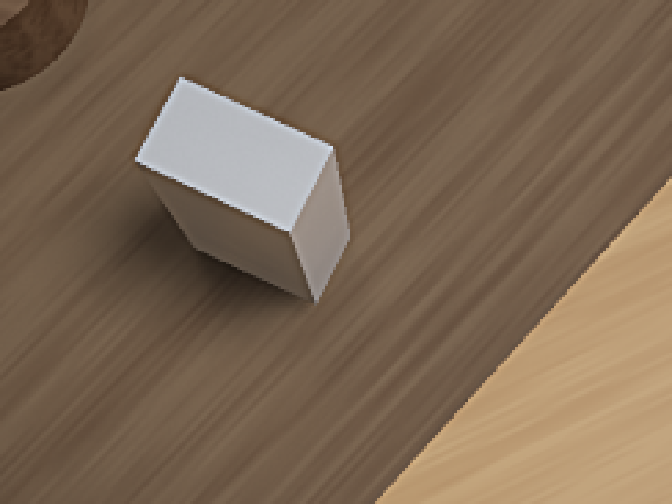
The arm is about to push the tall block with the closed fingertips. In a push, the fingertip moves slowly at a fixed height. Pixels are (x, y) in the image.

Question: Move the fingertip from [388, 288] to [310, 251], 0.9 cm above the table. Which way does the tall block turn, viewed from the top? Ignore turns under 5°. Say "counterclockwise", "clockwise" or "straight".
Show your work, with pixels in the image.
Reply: In the image, it goes mostly left.
The center of mass is at [255, 203]. Projected to the push's height, it's at [268, 232].
The push's line passes through the center of mass.
Pushing left, through the center of mass, slides it with almost no turn.
Answer: straight
